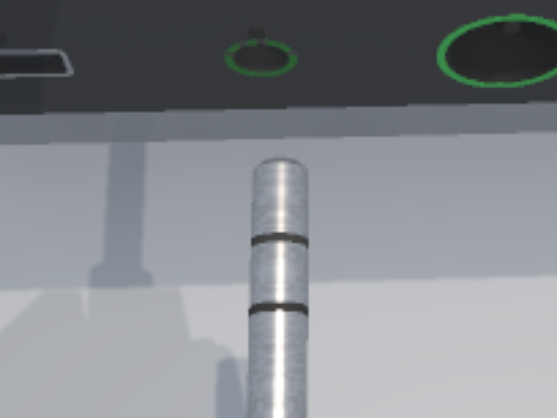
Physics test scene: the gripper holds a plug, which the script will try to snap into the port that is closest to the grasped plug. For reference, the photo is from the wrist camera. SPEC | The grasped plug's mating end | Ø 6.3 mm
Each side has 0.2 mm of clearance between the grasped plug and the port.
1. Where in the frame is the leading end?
(280, 163)

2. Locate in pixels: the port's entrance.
(261, 58)

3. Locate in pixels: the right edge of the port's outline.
(289, 59)

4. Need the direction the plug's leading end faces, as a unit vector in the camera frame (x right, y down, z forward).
[-0.03, -0.91, 0.41]

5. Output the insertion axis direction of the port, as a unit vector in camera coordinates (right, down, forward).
[-0.03, -0.86, 0.51]

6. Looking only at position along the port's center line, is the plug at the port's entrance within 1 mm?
no

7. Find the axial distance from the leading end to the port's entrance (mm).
14.4

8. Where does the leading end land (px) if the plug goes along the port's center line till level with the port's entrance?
(282, 55)

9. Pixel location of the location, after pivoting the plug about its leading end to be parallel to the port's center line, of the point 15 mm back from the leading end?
(278, 289)

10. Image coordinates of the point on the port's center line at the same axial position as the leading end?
(257, 166)

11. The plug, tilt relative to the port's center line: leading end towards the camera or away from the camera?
towards

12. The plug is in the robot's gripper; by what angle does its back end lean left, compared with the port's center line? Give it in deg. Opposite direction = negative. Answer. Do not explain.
0

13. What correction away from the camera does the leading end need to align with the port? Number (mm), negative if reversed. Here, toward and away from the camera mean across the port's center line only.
+0.8

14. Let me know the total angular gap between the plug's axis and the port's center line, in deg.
6
